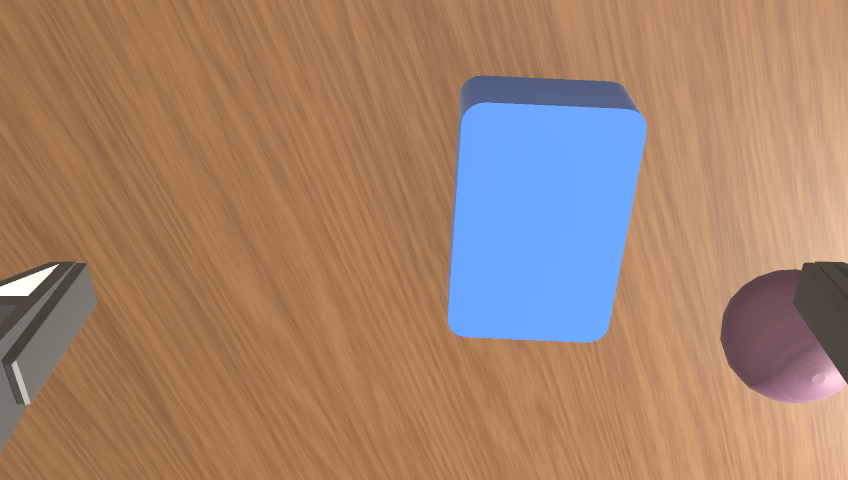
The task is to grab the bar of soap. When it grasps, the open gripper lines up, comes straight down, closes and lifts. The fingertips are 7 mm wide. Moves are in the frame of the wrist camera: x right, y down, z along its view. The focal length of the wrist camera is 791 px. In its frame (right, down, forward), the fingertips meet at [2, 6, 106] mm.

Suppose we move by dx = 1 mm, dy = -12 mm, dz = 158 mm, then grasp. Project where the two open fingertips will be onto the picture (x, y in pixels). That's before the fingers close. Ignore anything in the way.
[292, 222] and [574, 222]

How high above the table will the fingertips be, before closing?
14 mm

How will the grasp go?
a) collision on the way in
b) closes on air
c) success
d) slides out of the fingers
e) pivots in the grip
a

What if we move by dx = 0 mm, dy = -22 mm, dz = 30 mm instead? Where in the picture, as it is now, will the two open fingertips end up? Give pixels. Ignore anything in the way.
[166, 145] and [712, 143]

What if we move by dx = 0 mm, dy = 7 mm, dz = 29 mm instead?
[164, 316] and [715, 317]

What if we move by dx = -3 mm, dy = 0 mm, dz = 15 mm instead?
[118, 277] and [732, 277]

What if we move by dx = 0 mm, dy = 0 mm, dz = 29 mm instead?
[164, 273] and [715, 273]
